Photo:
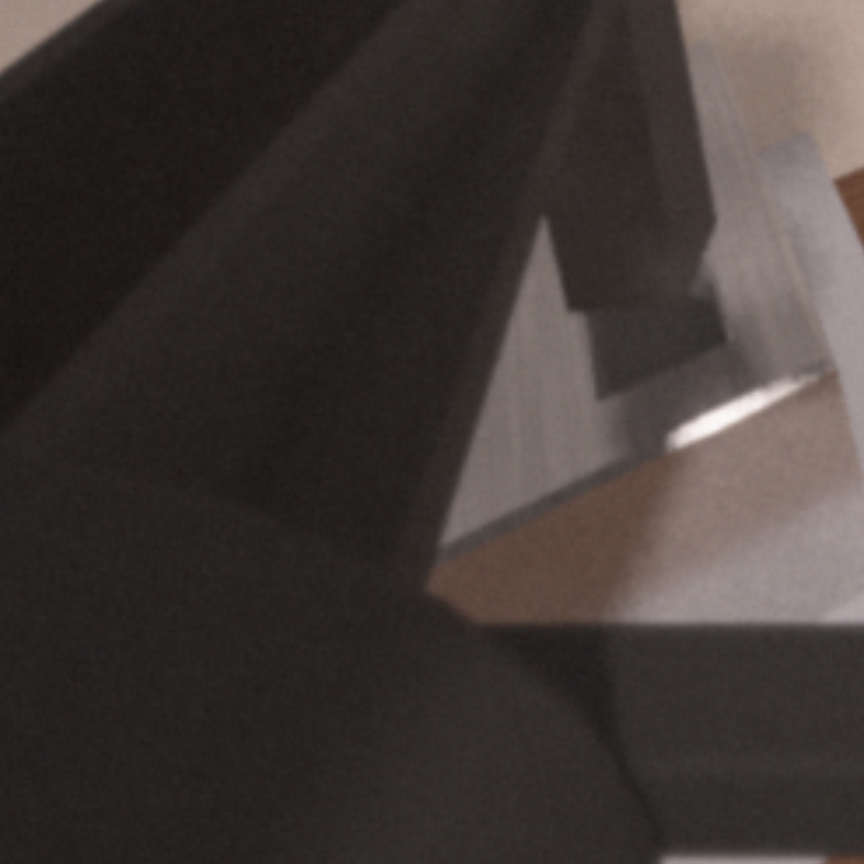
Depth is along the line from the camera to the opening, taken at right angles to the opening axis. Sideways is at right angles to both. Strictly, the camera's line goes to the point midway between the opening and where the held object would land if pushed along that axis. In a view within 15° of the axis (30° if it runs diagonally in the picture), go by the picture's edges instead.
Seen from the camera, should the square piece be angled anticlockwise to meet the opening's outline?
Yes
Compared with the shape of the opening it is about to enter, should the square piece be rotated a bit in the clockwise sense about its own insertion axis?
No
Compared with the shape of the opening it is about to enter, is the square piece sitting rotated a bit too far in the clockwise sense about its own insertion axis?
Yes
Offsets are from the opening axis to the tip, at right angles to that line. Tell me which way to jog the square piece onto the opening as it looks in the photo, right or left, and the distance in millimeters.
Left, 1.1 millimeters
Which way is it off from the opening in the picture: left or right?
Right
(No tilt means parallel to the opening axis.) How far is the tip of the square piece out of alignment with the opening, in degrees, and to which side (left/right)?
4 degrees, left
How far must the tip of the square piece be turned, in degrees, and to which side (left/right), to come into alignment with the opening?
4 degrees, right
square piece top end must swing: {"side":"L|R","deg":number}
{"side":"L","deg":4}
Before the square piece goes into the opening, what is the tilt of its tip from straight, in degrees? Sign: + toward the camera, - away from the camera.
+3°
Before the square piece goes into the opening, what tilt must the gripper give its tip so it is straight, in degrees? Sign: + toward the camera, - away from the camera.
-3°
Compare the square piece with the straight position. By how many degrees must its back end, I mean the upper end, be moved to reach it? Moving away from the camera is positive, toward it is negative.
-3°
